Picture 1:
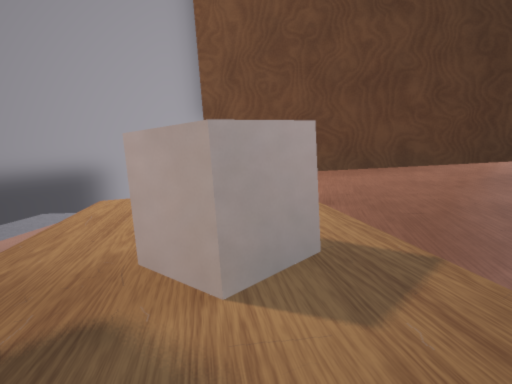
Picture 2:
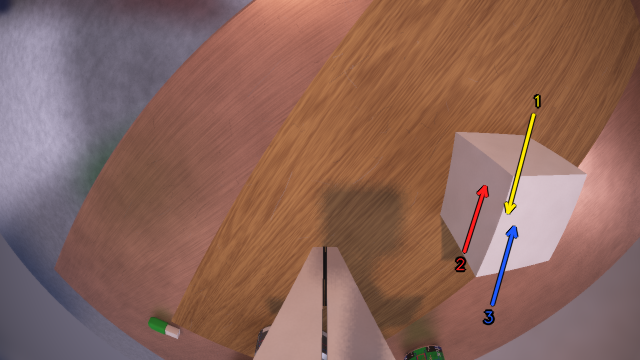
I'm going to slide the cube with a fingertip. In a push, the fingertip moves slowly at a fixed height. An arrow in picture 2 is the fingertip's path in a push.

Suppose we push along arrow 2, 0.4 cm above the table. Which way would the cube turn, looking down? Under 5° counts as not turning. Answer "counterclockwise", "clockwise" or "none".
none

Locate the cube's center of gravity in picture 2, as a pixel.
[508, 197]
